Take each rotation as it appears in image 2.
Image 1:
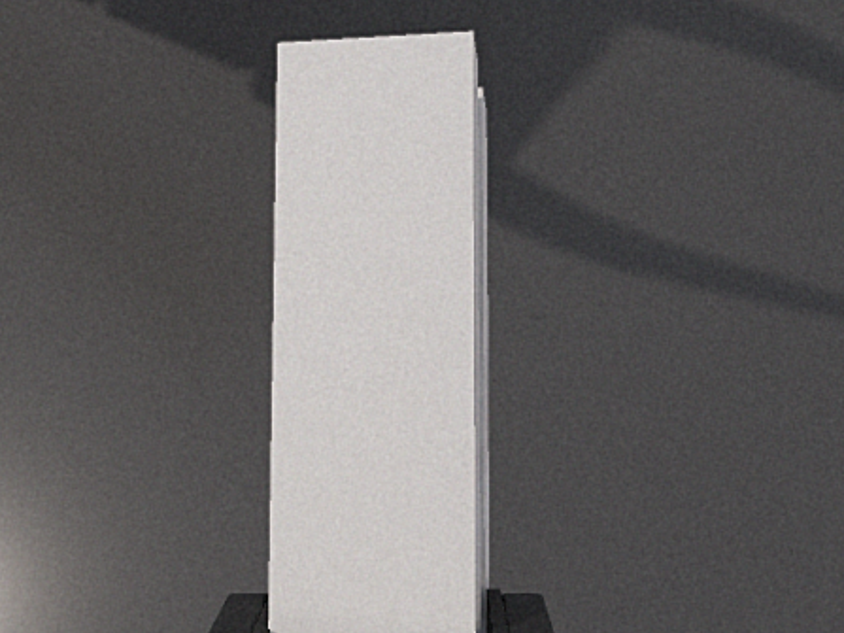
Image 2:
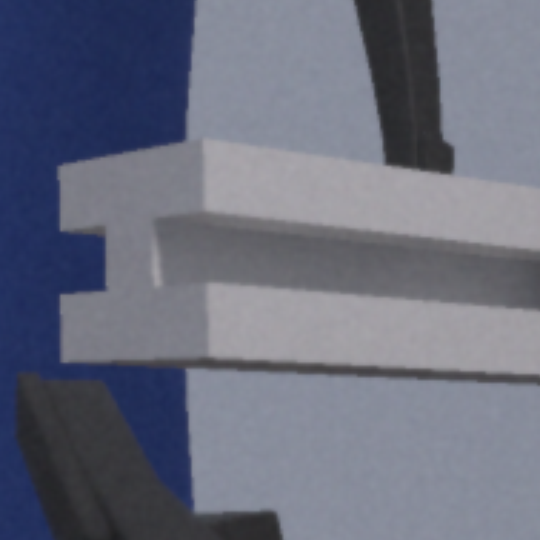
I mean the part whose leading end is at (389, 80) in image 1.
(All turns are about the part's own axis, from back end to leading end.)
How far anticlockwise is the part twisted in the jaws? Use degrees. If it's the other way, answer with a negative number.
-7
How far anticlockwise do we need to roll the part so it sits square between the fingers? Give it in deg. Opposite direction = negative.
7
